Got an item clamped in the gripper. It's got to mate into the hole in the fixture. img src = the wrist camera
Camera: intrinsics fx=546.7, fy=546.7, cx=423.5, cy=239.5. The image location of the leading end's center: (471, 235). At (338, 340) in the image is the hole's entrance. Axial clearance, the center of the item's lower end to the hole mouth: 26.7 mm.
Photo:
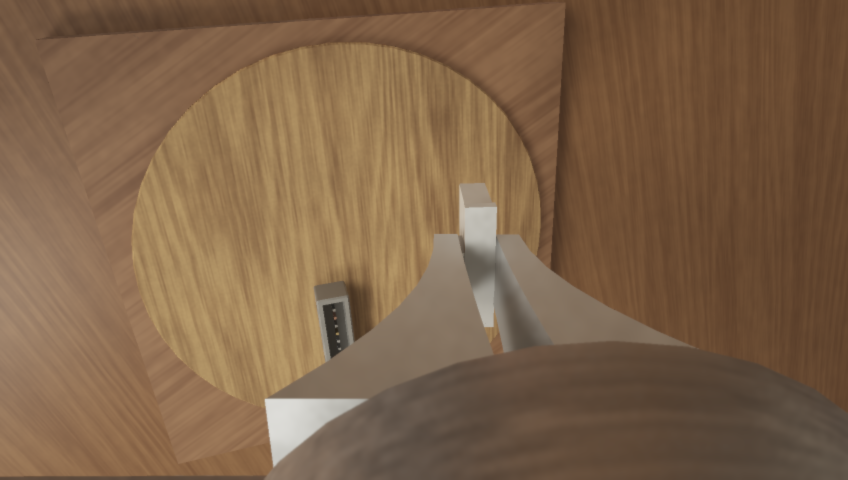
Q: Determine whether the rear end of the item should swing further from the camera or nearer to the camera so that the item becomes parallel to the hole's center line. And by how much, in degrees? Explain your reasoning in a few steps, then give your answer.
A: Leading end at (471, 235)
10 mm back along its center line: (476, 257)
If it were straight, that would be at (489, 256)
The difference has a component of 3.8 px nearer to the camera
At about 4.45 px/mm, that's 3.8 / 4.45 = 0.9 mm
Its rear end leans asin(0.9 / 10) = 5° that way, so its leading end points further from the camera
Final answer: Further, 5°
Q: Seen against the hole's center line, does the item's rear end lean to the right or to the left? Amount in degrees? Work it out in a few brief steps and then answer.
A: Leading end at (471, 235)
10 mm back along its center line: (476, 257)
If it were straight, that would be at (489, 256)
The difference has a component of 12.0 px to the left
At about 5.2 px/mm, that's 12.0 / 5.2 = 2.3 mm
Its rear end leans asin(2.3 / 10) = 13° that way, so its leading end points to the right
Final answer: Left, 13°
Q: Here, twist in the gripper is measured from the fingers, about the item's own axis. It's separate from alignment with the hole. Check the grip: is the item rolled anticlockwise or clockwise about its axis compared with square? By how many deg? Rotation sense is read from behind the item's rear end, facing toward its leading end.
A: Anticlockwise, 3°
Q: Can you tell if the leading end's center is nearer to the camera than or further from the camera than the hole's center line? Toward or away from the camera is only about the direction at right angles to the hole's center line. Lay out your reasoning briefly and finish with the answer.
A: Leading end at (471, 235), hole at (338, 340)
Gap along the axis ≈ 26.7 mm
Pushed straight in, it lands at (434, 192)
Its miss has a component of 94.7 px nearer to the camera
Scale that way ≈ 3.36 px/mm
Offset = 94.7 / 3.36 = 28.2 mm
Final answer: Nearer
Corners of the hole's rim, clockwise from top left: (322, 305), (344, 301), (353, 373), (333, 378)
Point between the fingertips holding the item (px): (474, 262)
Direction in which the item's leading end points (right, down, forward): [-0.02, -0.42, 0.91]
